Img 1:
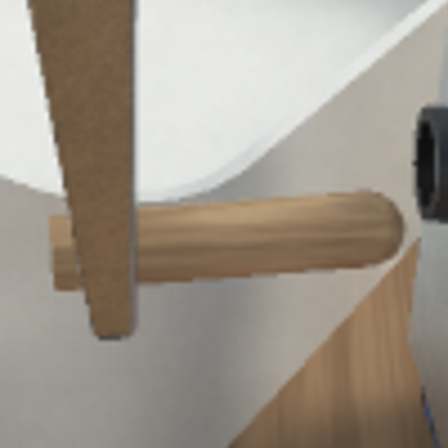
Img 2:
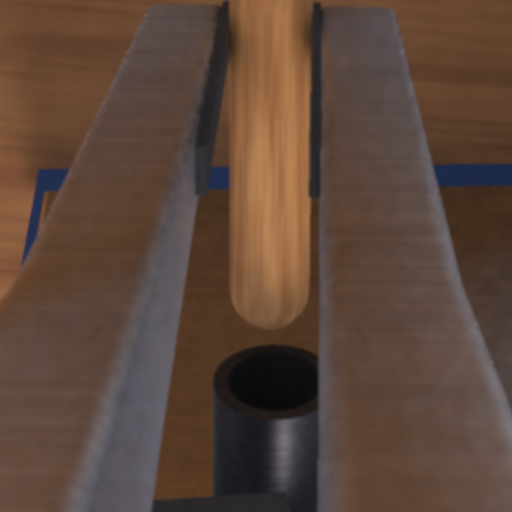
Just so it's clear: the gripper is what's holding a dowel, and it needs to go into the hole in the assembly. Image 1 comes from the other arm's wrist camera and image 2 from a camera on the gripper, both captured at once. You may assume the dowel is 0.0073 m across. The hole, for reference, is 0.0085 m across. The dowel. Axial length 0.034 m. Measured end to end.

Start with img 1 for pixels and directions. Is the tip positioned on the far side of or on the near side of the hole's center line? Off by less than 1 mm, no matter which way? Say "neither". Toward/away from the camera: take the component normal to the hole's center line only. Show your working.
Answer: Img 1: tip at (403, 226), hole at (425, 164)
Img 2: tip at (269, 323), hole at (274, 381)
Let g be the gap along the axis, d the offset away from img 1's camera, and s the offset downward in img 1
s ≈ 5.9 mm
In img 1 it looks 2.1 mm out along the axis: 0.98 g + 0.22 d = 2.1
In img 2 it looks -0.6 mm across the axis (right is positive): 0.83 d - 0.56 s = -0.6
Solving: g = 1.4 mm, d = 3.3 mm
Final answer: Far side
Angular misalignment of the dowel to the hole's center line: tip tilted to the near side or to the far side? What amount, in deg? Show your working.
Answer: If it were straight, the dowel would be seen about 78° from end-on
It's seen about 81° from end-on
Its back end leans 81 - 78 = 3° to the far side, so its tip points to the near side
Final answer: Near side, 3 degrees
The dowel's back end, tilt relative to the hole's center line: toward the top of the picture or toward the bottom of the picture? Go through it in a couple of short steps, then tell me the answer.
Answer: Tip at (403, 226)
30 mm back along its center line: (94, 249)
If it were straight, that would be at (93, 223)
The difference has a component of 27.4 px toward the bottom of the picture
At about 10.52 px/mm, that's 27.4 / 10.52 = 2.6 mm
Its back end leans asin(2.6 / 30) = 5° that way, so its tip points toward the top of the picture
Final answer: Down
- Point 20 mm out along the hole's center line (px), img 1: (216, 161)
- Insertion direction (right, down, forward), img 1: [1.00, 0.02, 0.06]
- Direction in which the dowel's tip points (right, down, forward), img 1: [1.00, -0.07, 0.02]
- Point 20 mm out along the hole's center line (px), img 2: (277, 185)
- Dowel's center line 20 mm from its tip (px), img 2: (270, 123)
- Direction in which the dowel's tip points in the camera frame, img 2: [-0.01, 0.96, 0.29]
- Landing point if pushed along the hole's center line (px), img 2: (269, 336)
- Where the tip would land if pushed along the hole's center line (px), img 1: (418, 226)
